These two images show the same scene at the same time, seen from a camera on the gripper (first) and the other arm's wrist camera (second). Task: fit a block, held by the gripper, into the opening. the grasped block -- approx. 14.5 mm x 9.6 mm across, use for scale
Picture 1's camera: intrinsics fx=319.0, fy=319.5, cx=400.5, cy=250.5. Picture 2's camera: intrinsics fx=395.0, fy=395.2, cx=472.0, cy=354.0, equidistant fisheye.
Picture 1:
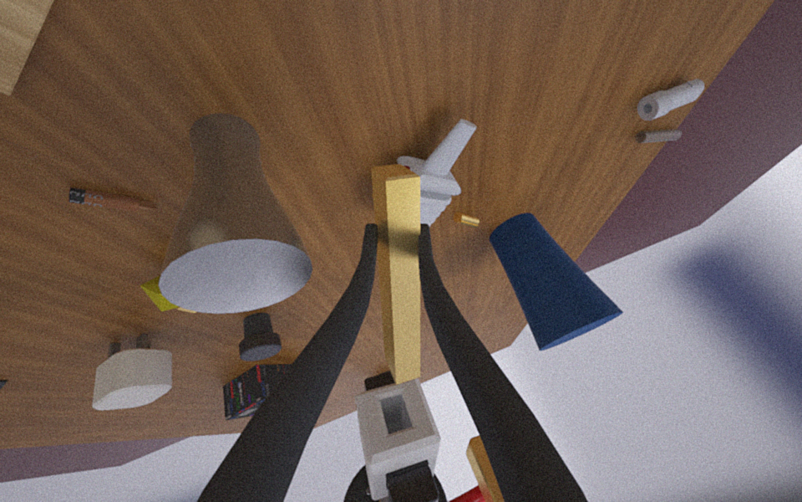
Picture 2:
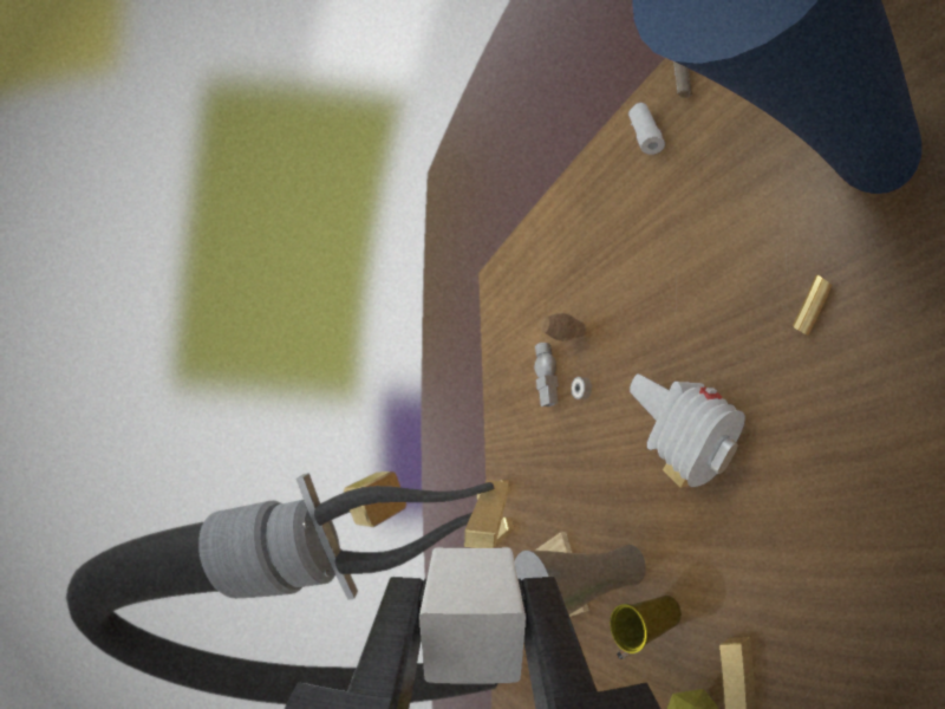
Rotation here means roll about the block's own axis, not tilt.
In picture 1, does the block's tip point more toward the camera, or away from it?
Away

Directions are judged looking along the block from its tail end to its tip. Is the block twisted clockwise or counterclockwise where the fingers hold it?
Counterclockwise

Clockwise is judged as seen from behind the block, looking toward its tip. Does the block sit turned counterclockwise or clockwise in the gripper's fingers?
Counterclockwise

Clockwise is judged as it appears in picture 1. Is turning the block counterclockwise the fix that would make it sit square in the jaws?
No
